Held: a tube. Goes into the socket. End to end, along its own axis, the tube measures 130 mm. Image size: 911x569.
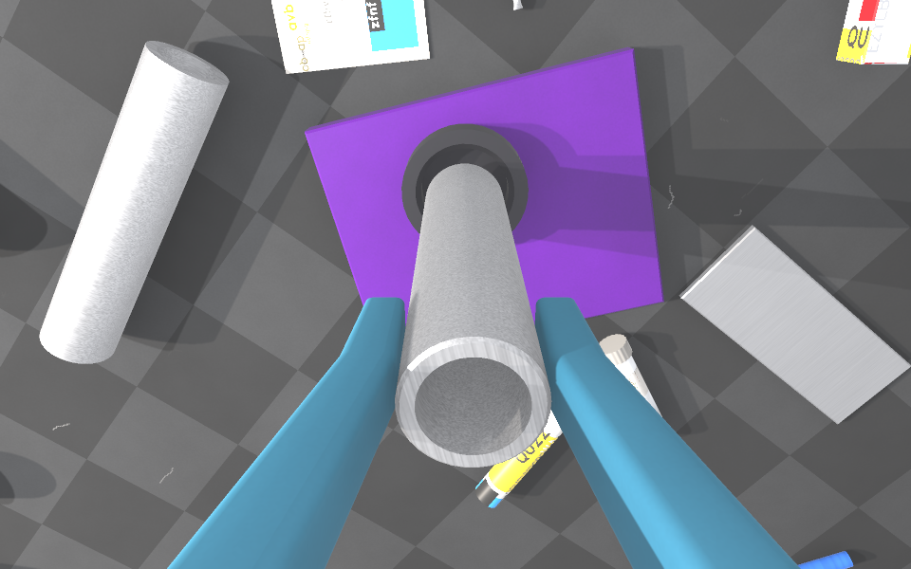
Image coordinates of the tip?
[464, 202]
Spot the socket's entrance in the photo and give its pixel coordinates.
[464, 193]
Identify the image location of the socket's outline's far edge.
[466, 234]
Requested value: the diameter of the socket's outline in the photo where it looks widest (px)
88
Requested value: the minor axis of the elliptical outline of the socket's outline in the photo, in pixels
85
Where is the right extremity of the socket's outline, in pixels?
[508, 191]
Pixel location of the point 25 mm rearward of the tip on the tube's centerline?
[465, 223]
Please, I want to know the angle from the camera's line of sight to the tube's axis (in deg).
17
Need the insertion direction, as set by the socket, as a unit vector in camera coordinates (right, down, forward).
[0.00, -0.41, 0.91]
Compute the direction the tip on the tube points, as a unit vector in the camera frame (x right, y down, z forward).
[0.00, -0.41, 0.91]
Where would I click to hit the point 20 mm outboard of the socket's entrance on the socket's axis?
[465, 209]
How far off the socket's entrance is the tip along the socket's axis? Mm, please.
1.5 mm
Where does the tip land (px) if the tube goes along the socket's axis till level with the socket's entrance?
[464, 200]
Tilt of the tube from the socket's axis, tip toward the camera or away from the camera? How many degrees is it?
0°
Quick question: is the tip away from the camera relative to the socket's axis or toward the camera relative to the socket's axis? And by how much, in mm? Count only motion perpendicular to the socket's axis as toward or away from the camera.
2.8 mm away
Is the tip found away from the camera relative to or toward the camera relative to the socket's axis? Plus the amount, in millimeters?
2.8 mm away
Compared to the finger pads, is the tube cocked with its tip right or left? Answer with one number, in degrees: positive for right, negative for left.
0
